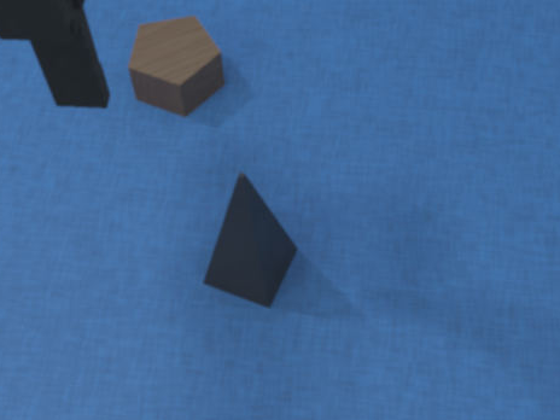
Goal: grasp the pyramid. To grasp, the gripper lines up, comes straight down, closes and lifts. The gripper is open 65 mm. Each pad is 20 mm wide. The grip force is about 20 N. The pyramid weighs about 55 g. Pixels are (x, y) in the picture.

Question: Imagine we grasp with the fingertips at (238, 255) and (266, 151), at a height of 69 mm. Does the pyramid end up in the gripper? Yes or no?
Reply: Yes
